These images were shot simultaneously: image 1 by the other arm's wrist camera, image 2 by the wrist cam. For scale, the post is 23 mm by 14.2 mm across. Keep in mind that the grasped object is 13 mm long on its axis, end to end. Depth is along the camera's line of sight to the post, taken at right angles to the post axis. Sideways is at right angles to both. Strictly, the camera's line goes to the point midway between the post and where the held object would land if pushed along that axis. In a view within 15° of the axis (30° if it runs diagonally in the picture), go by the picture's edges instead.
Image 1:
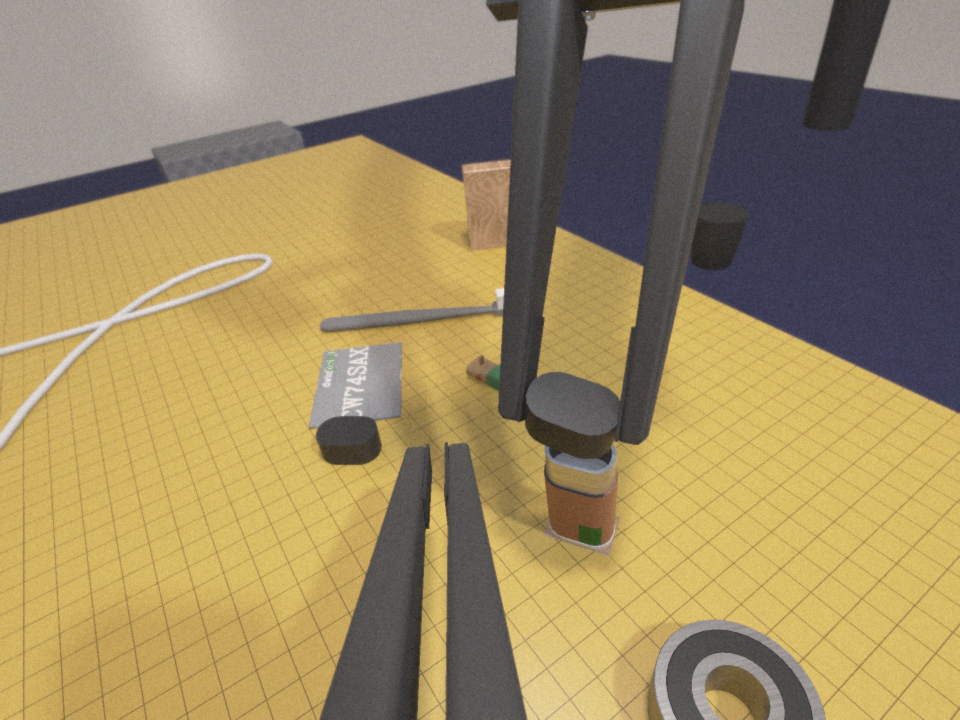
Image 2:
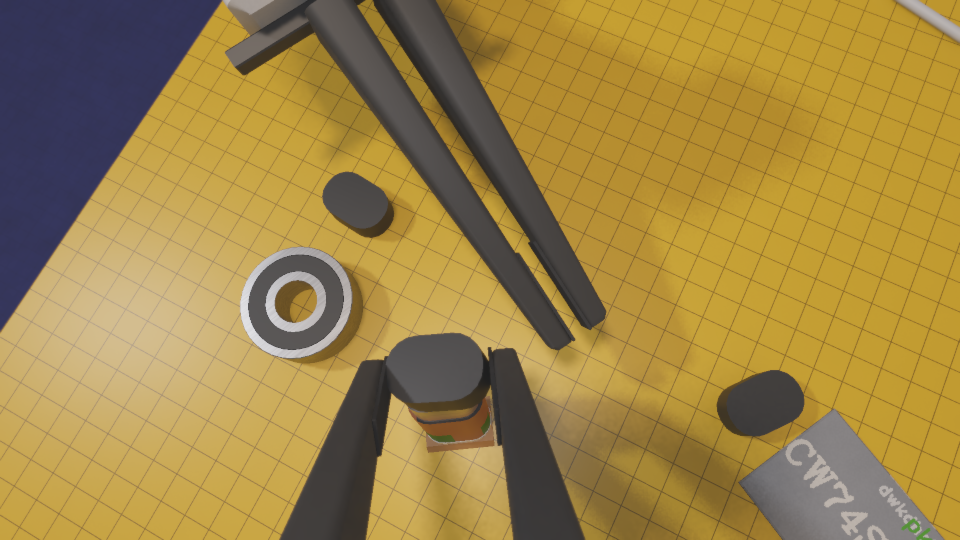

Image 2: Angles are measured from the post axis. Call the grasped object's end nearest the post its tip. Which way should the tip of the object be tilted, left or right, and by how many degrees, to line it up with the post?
Left, 6 degrees
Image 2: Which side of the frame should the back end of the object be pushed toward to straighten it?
Right
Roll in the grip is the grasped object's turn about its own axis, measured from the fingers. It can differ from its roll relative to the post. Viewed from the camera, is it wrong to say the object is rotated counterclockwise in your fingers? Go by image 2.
Yes
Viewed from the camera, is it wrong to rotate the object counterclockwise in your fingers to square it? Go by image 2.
No
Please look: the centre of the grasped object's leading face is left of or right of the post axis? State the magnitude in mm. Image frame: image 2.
Right, 2.9 mm
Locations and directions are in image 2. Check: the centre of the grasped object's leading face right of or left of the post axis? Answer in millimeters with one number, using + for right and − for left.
2.9
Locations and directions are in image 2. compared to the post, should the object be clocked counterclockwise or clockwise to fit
counterclockwise
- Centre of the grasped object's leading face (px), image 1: [569, 427]
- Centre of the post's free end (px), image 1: [580, 450]
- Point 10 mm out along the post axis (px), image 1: [579, 432]
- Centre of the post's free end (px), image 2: [439, 387]
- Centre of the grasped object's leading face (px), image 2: [445, 378]
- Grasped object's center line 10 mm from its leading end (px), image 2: [436, 369]
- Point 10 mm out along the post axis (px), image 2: [434, 379]
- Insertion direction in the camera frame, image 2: [0.08, 0.41, 0.91]
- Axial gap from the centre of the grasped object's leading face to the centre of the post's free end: 11.1 mm
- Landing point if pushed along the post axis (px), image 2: [449, 387]
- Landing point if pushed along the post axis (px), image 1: [570, 447]
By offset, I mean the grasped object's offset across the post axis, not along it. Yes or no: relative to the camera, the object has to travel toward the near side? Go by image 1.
Yes
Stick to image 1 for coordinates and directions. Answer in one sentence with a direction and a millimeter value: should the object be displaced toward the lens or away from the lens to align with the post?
It should be displaced 1.2 mm toward the lens.
